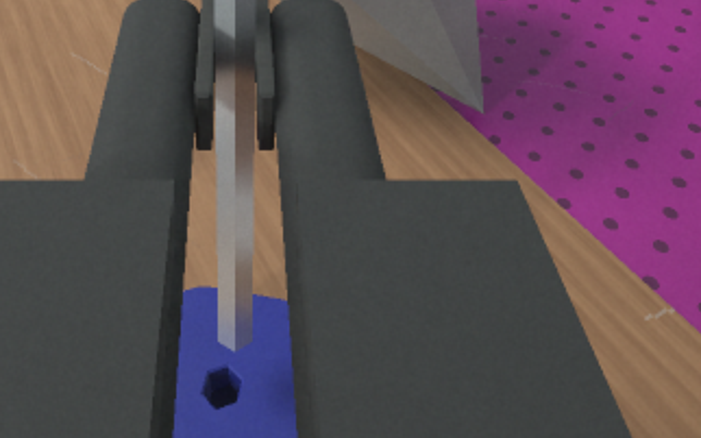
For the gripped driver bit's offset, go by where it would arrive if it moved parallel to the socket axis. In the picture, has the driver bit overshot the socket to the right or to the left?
It has overshot to the right.
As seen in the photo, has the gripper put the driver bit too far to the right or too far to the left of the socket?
It has put it too far to the right.
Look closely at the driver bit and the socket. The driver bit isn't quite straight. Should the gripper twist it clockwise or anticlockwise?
clockwise
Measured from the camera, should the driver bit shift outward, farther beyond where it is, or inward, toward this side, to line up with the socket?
Inward
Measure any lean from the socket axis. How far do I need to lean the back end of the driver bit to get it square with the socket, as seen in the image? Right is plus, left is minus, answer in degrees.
-6.2°
